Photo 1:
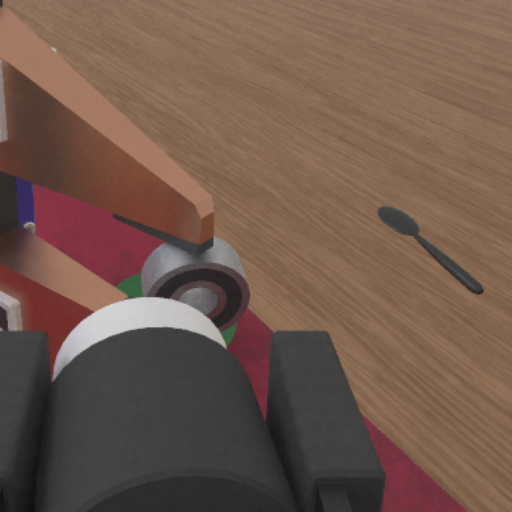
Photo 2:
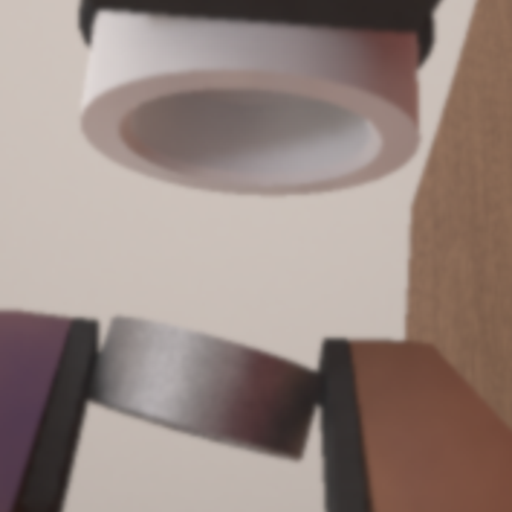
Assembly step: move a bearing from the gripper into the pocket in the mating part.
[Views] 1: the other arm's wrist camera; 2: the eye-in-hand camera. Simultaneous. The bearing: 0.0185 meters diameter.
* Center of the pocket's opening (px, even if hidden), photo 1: (142, 373)
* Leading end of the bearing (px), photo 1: (197, 302)
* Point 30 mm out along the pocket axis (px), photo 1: (126, 265)
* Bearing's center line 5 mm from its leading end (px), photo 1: (193, 281)
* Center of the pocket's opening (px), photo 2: (249, 143)
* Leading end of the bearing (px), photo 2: (217, 351)
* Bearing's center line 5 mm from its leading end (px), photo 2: (200, 407)
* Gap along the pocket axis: 15 mm
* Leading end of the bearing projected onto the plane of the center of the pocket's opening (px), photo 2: (230, 187)
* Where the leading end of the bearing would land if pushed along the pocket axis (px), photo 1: (216, 360)
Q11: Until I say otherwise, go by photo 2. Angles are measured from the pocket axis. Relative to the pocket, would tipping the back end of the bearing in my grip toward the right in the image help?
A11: Yes
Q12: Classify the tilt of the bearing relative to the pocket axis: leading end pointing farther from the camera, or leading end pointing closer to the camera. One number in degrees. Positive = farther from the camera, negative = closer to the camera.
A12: -1
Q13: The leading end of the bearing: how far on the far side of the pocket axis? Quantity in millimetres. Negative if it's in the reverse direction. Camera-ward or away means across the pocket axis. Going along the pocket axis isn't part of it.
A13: 11
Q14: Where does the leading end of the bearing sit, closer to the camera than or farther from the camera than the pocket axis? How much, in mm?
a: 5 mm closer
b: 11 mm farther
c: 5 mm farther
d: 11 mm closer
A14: b
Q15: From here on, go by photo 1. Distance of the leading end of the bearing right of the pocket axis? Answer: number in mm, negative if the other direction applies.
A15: 11
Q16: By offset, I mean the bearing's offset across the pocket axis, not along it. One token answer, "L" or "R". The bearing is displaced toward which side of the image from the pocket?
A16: R
